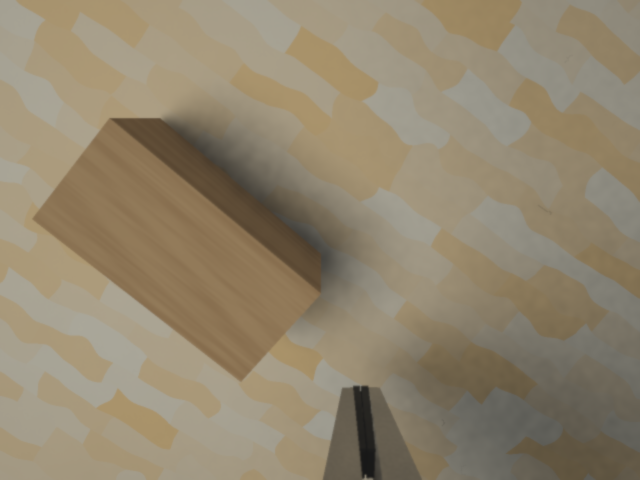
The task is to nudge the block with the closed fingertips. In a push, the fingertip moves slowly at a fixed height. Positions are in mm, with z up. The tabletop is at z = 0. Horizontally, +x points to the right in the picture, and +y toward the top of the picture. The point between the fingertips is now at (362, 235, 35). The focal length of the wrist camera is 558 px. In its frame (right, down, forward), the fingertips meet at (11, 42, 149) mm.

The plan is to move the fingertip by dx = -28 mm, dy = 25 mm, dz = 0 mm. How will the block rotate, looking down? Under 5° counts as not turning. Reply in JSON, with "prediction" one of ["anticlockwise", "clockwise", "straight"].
{"prediction": "straight"}

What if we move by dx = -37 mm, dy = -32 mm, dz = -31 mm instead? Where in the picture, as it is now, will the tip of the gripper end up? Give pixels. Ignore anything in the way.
(243, 440)

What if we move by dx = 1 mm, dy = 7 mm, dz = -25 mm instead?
(359, 336)

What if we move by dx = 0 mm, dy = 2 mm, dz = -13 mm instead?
(357, 371)

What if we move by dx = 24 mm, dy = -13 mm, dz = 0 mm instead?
(448, 443)
